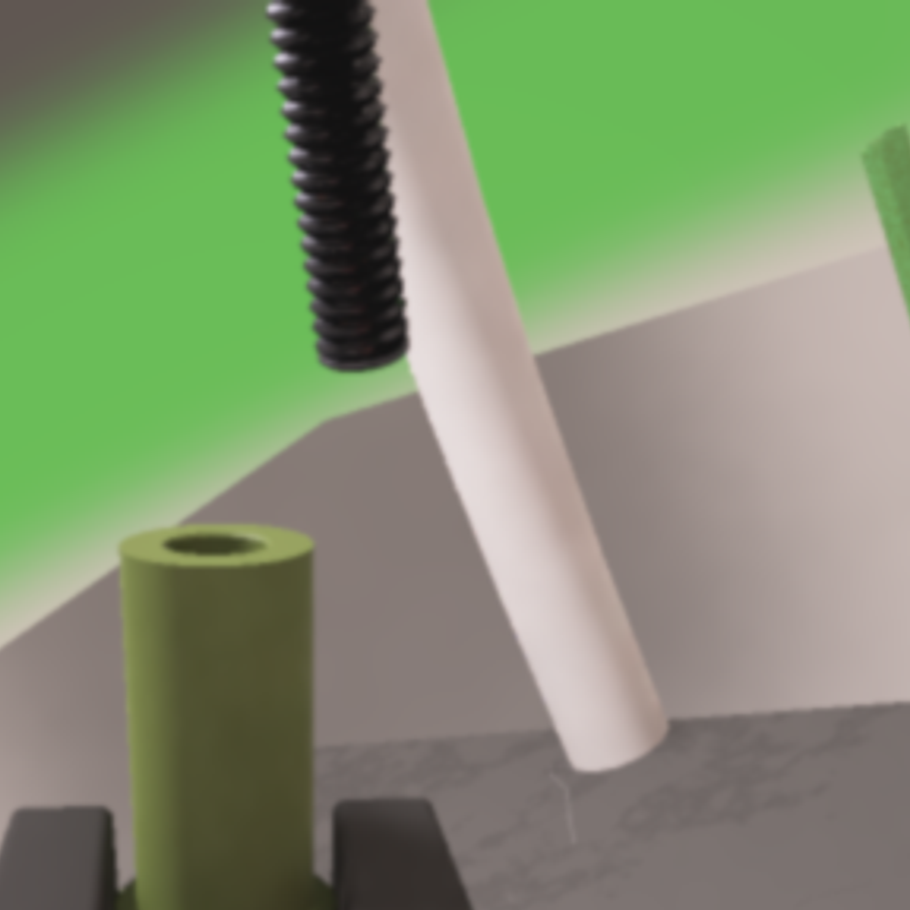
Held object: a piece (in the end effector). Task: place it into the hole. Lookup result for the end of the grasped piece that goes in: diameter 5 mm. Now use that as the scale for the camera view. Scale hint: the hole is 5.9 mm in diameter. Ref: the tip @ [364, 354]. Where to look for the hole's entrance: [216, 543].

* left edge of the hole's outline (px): [164, 543]
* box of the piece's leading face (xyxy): [317, 335, 411, 374]
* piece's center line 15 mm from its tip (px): [323, 32]
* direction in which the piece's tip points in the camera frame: [0.14, 0.77, 0.62]
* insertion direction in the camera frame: [0.00, 0.93, 0.38]
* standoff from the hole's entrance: 11 mm
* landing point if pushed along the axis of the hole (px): [361, 565]
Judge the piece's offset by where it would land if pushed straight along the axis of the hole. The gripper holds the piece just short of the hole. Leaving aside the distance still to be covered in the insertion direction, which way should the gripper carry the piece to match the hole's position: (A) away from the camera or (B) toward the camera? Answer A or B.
A
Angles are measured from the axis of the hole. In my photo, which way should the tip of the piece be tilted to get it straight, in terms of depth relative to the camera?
Toward the camera
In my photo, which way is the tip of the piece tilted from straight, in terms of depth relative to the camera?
Away from the camera
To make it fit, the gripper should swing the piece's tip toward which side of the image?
Left
